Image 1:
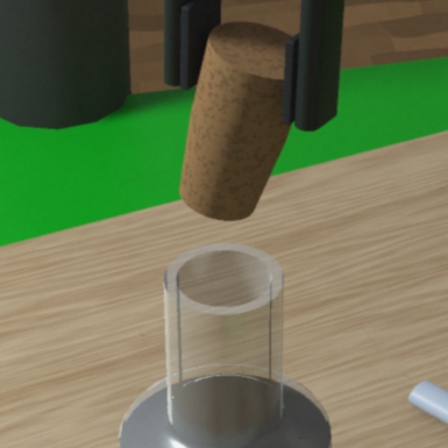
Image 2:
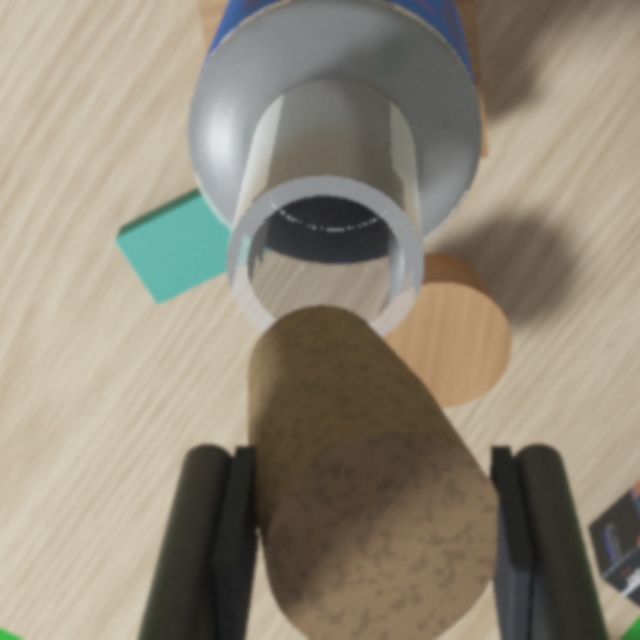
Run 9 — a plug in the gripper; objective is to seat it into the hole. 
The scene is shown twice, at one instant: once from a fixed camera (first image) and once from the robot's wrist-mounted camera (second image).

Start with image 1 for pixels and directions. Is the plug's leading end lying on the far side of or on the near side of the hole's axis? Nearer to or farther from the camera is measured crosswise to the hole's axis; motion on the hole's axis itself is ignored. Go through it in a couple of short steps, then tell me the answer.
Image 1: tip at [217, 197], hole at [224, 277]
Image 2: tip at [317, 371], hole at [325, 266]
Let g be the gap along the axis, d the offset away from image 1's camera, and s the offset to the right in image 1
s ≈ -1.4 mm
In image 1 it looks 19.8 mm out along the axis: 0.8 g + 0.6 d = 19.8
In image 2 it looks 14.1 mm out along the axis: 0.47 g - 0.69 d - 0.55 s = 14.1
Solving: g = 26.0 mm, d = -1.6 mm
Answer: Near side
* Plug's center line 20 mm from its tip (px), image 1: [237, 131]
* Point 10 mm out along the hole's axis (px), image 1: [223, 246]
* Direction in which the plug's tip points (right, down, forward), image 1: [-0.31, 0.80, 0.51]
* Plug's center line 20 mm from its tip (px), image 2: [344, 440]
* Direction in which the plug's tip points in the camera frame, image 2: [-0.21, -0.19, 0.96]
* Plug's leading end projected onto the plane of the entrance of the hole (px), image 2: [324, 279]
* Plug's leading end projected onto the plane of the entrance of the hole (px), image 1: [218, 282]
